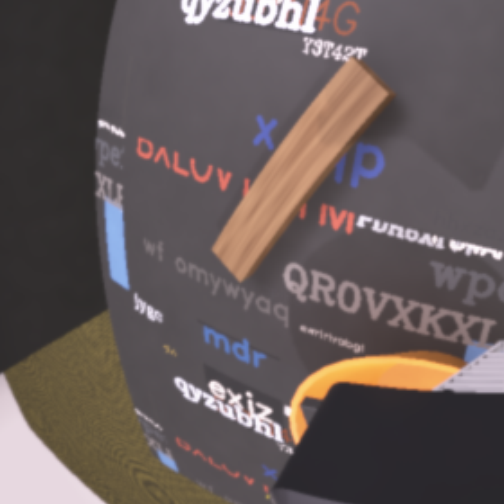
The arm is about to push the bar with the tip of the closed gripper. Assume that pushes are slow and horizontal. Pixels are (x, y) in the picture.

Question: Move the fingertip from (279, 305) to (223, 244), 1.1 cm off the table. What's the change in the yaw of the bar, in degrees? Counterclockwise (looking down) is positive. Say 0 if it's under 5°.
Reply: -16
